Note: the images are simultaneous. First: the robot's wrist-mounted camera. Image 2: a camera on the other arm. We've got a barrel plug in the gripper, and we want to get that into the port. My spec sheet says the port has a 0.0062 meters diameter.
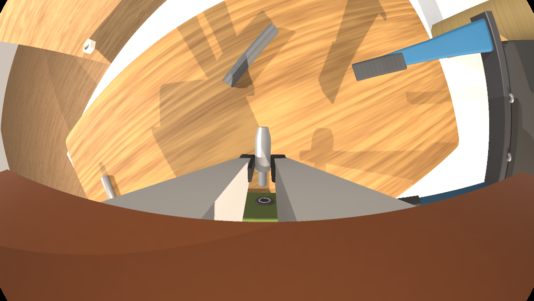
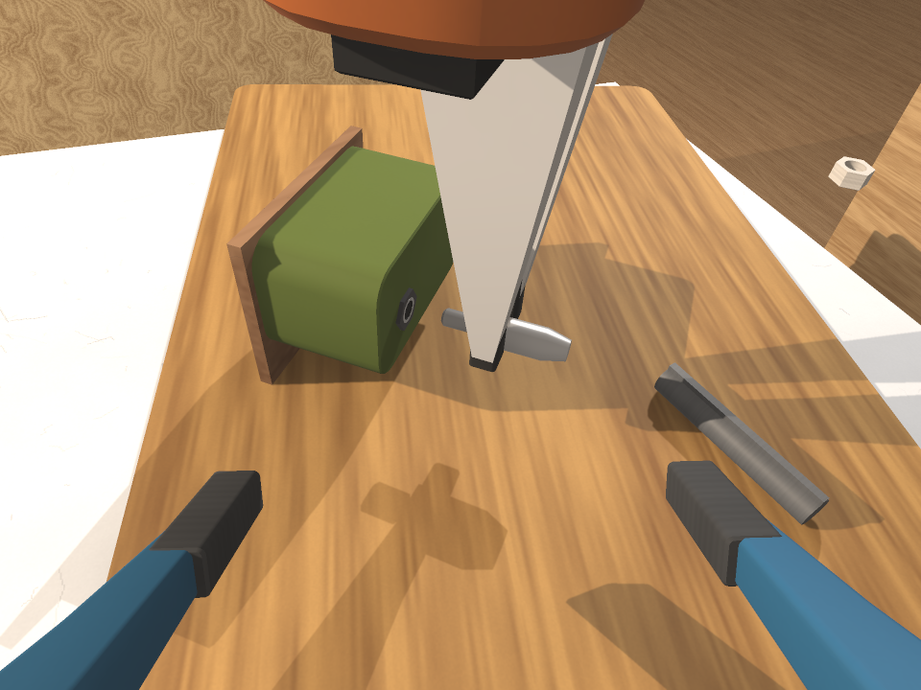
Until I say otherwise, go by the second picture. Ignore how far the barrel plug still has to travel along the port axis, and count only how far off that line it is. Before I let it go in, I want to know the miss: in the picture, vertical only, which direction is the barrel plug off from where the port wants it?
Up

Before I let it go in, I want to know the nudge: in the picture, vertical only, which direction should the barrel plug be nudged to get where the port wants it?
Down

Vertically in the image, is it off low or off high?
High
